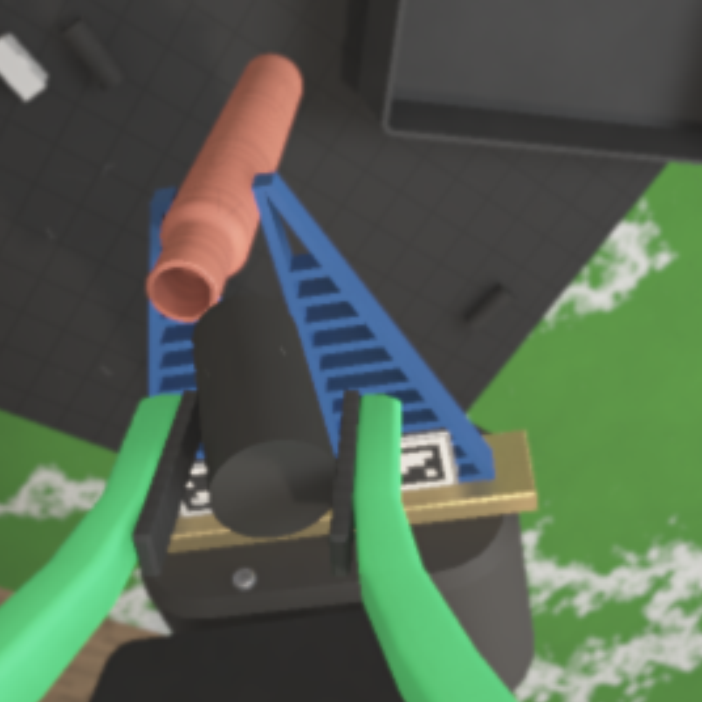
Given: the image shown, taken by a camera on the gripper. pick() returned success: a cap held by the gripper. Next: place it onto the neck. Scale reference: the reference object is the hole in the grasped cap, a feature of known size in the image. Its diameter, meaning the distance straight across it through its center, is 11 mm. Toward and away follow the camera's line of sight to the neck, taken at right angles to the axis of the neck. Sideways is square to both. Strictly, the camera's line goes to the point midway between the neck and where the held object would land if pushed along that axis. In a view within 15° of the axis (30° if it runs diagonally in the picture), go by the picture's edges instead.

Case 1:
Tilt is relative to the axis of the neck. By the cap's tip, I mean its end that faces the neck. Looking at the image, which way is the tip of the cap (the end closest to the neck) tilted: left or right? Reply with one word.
left

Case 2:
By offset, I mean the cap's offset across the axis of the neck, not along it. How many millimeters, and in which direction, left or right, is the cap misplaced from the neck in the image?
10.3 mm, right

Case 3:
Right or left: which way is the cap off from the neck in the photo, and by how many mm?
Right, 10.3 mm
